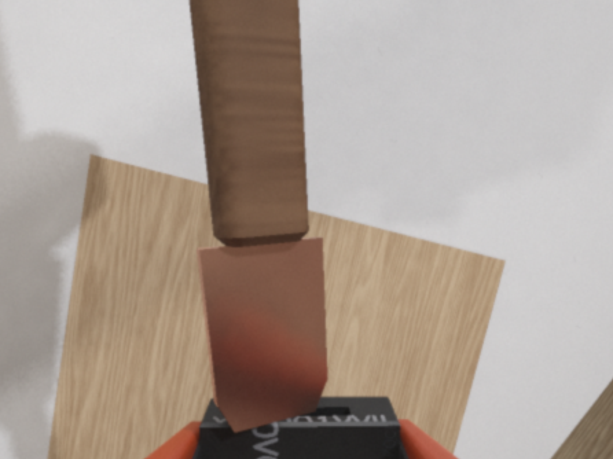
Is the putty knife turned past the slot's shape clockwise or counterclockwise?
counterclockwise
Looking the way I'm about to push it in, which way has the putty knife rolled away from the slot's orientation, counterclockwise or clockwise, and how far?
Counterclockwise, 26.3°.
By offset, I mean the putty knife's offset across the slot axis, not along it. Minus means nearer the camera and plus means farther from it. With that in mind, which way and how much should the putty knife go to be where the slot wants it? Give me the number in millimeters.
+5.9 mm
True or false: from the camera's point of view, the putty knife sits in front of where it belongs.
True
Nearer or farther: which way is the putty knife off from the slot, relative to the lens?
Nearer
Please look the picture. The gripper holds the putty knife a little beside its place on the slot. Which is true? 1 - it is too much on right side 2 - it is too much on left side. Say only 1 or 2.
2
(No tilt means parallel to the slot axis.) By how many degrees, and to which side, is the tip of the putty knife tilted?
2.5° to the right
